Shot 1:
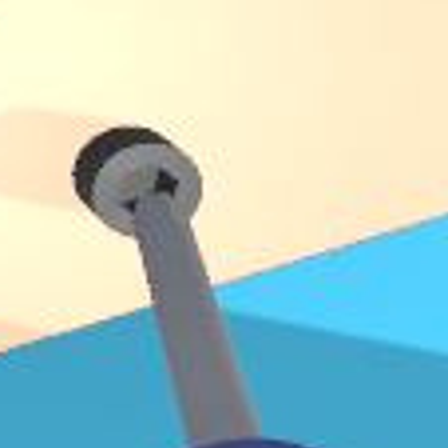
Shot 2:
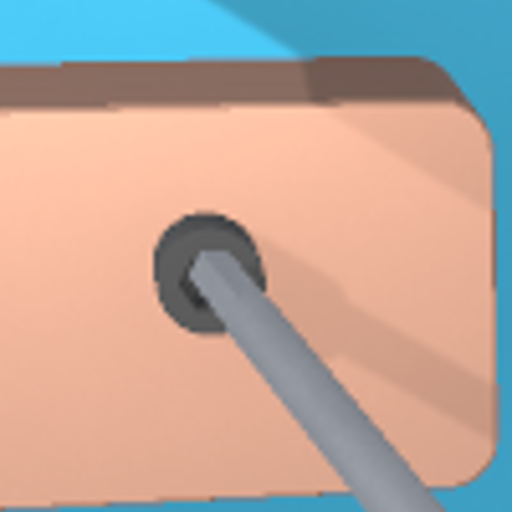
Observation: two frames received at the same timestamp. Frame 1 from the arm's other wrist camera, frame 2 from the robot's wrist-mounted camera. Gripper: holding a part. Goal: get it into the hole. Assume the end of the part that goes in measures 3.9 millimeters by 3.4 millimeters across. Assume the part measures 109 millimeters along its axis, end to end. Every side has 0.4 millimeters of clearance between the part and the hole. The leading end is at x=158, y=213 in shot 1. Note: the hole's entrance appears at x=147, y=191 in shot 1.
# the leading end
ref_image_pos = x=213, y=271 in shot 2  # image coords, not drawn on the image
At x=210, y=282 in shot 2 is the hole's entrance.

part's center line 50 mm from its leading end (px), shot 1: x=219, y=419
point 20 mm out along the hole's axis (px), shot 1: x=236, y=269
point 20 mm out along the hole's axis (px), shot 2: x=227, y=350
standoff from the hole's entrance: 2 mm
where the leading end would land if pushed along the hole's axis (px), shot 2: x=212, y=265
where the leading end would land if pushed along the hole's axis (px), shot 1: x=150, y=206
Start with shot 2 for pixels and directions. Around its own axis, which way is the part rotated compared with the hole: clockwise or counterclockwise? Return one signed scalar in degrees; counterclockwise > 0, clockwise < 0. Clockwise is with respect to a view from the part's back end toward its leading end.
-1
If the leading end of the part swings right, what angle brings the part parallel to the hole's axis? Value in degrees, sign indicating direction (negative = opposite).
11
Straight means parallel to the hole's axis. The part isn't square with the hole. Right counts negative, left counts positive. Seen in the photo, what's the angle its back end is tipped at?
-11°
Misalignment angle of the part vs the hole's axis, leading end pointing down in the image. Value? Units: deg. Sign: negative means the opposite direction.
-7
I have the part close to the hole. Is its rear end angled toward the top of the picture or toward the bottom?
Bottom
